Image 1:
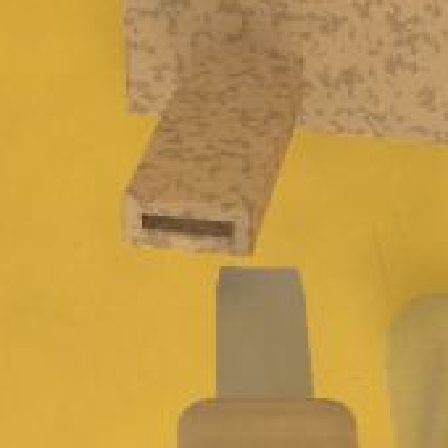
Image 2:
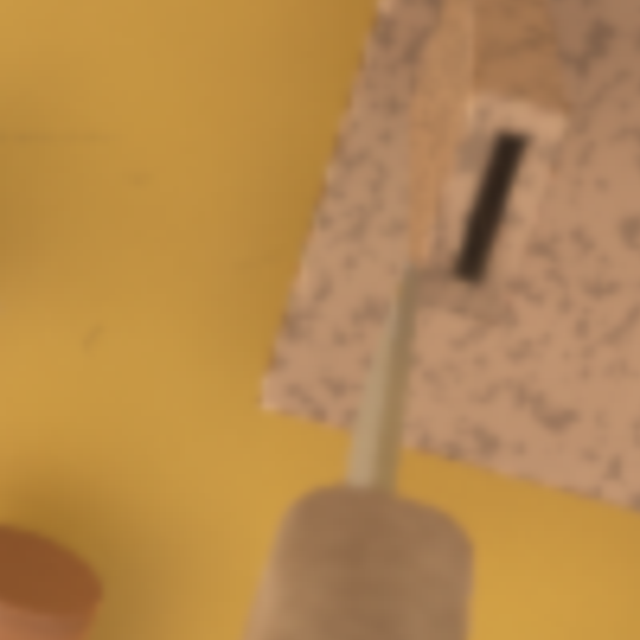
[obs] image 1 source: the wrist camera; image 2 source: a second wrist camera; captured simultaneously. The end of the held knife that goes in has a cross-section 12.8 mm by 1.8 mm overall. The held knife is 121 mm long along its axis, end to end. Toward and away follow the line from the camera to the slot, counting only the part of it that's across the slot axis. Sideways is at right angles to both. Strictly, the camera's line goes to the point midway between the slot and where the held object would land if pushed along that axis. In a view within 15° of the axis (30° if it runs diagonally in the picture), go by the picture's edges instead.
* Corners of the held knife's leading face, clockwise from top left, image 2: (407, 259), (417, 262), (378, 375), (368, 372)
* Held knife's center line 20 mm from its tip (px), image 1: (262, 345)
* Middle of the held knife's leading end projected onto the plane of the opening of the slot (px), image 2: (392, 313)
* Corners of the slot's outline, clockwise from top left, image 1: (141, 215), (232, 224), (232, 240), (141, 231)

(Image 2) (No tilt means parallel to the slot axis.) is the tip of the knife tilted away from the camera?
no
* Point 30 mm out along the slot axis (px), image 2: (500, 340)
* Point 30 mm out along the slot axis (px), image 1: (142, 336)
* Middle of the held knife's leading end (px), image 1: (258, 269)
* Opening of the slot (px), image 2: (489, 210)
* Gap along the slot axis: 1.2 mm
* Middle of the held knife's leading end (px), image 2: (392, 318)

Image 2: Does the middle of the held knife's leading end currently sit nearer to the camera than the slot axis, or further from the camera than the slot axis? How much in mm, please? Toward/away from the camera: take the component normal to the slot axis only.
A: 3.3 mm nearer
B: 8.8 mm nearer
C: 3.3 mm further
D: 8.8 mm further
D

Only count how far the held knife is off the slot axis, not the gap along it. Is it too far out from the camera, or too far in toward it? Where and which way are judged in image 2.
Too far out from the camera, 8.8 mm.
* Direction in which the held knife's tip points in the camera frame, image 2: [0.07, -0.63, 0.77]
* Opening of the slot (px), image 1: (186, 227)

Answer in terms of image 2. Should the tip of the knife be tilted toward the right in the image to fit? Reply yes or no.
no

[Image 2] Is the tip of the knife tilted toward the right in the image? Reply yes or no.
yes
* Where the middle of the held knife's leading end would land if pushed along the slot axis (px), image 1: (260, 265)
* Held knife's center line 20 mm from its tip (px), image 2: (374, 449)

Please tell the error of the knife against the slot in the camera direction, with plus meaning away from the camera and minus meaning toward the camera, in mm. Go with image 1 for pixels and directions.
+1.5 mm
